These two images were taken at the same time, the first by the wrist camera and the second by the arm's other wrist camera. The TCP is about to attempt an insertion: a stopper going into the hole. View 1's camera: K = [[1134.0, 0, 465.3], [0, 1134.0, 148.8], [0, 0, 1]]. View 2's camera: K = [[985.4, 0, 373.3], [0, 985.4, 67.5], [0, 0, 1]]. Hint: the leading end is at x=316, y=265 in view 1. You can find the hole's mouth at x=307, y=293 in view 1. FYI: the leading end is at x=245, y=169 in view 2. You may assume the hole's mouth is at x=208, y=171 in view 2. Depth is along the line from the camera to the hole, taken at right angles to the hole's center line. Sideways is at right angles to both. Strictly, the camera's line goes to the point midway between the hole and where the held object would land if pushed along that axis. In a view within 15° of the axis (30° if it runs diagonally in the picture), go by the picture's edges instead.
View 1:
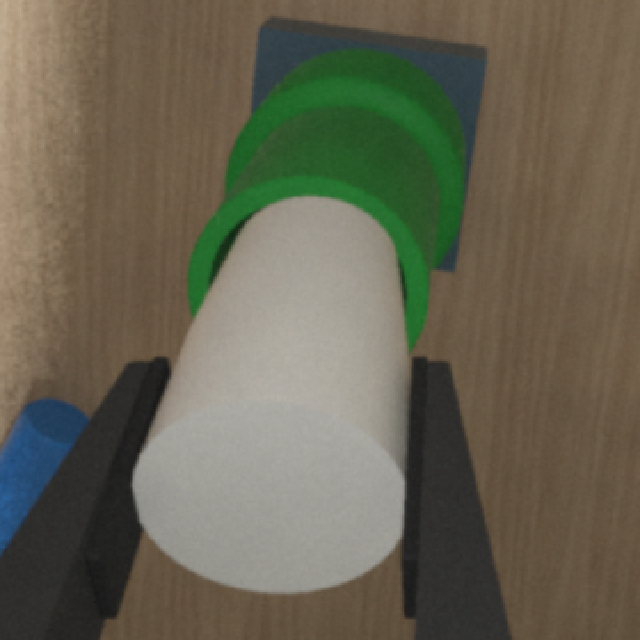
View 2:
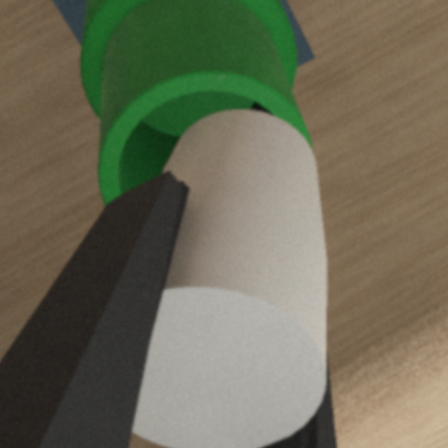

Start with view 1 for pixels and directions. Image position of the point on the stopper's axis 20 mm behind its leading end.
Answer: x=298, y=356
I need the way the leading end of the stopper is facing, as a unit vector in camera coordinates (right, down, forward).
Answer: [0.00, -0.51, 0.86]
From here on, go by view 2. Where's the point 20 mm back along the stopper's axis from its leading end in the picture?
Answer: x=230, y=248
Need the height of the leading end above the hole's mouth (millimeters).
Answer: 3.4
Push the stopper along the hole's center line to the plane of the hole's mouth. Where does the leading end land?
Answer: x=242, y=160
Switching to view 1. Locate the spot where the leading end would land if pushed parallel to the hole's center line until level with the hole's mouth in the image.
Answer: x=319, y=256
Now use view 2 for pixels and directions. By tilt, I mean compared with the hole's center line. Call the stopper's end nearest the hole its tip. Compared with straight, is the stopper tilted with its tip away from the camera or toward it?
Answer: It's tilted with its tip toward the camera.
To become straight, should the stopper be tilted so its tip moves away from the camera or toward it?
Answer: It should be tilted so its tip moves away from the camera.
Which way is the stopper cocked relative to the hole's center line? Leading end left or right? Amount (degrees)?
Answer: 14° right
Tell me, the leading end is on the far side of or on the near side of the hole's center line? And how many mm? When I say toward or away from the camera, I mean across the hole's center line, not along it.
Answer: 0.7 mm to the near side
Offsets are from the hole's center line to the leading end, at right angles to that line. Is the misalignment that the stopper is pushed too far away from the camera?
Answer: No
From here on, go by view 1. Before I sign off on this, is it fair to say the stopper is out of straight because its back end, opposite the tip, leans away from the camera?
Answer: Yes
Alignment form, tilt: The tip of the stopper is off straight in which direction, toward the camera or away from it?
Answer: The tip is off straight by 14° toward the camera.
